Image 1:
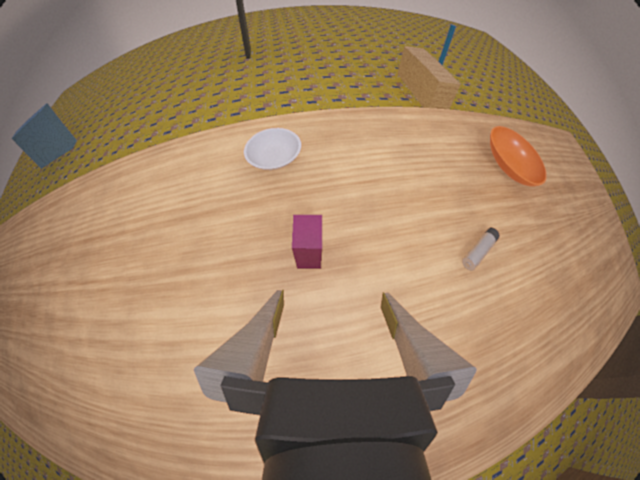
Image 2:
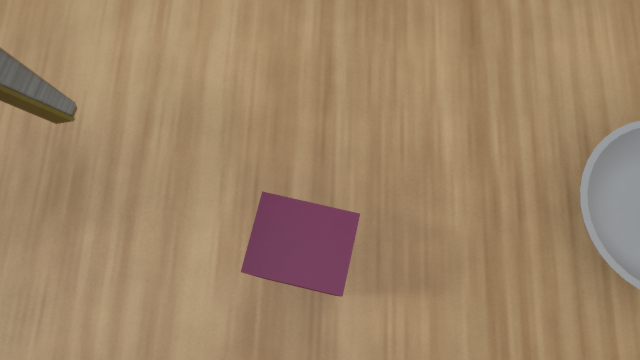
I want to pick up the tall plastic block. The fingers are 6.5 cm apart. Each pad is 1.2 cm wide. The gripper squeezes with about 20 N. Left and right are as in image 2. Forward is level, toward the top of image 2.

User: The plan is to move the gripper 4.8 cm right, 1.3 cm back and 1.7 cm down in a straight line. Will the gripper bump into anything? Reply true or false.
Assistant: false
